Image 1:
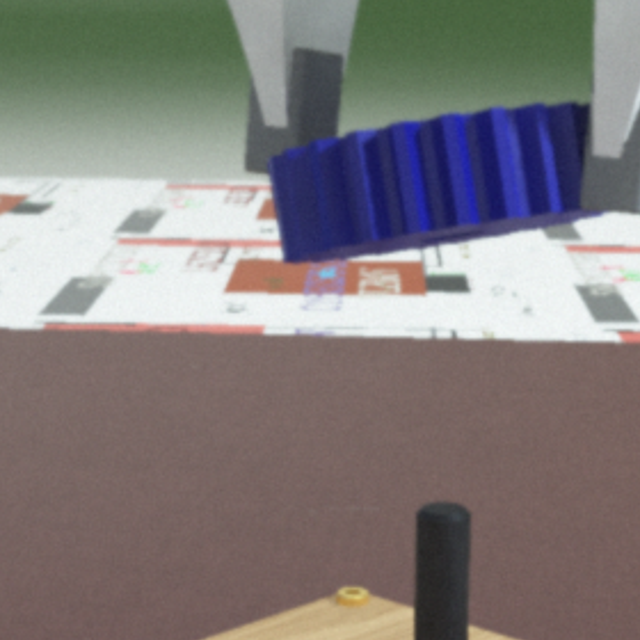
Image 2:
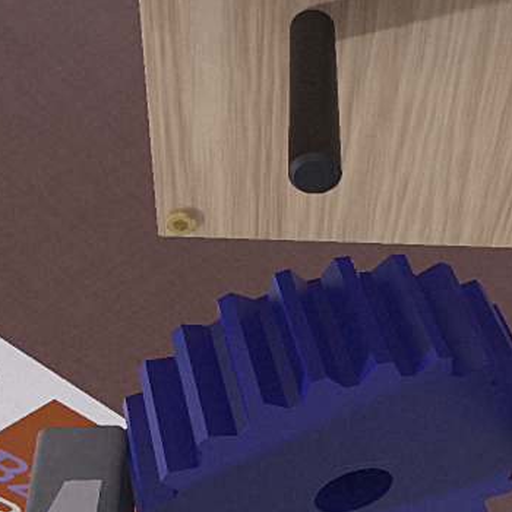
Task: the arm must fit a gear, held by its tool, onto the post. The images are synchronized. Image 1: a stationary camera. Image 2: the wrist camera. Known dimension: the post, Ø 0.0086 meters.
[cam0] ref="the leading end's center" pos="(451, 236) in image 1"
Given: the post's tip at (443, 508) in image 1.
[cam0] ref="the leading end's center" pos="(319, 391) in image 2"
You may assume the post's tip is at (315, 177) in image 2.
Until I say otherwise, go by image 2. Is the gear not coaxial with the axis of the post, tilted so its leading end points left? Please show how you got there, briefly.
Leading end at (319, 391)
10 mm back along its center line: (342, 456)
If it were straight, that would be at (320, 457)
The difference has a component of 21.1 px right
At about 8.19 px/mm, that's 21.1 / 8.19 = 2.6 mm
Its tail end leans asin(2.6 / 10) = 15° that way, so its leading end points left
Answer: yes
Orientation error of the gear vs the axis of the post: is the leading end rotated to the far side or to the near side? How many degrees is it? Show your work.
If it were straight, the gear would be seen about 53° from end-on
It's seen about 57° from end-on
Its tail end leans 57 - 53 = 4° to the far side, so its leading end points to the near side
Answer: near side, 4°
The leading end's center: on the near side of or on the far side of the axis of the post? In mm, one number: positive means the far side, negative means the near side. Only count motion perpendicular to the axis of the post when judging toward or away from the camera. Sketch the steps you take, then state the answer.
Image 2: leading end at (319, 391), post at (315, 177)
Image 1: leading end at (451, 236), post at (443, 508)
Let g be the gap along the axis, d the offset away from image 2's camera, and s the offset to the right in image 2
s ≈ 0.1 mm
In image 2 it looks 27.4 mm out along the axis: 0.64 g + 0.76 d = 27.4
In image 1 it looks 40.2 mm out along the axis: 0.96 g + 0.23 d + 0.17 s = 40.2
Solving: g = 41.6 mm, d = 1.0 mm
Answer: +1.0
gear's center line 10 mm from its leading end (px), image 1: (441, 169)
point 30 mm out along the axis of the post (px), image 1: (447, 315)
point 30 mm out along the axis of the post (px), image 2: (317, 319)
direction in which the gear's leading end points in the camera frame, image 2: [-0.29, -0.73, 0.62]
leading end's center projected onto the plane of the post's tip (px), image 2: (315, 180)
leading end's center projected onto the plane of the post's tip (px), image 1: (445, 507)
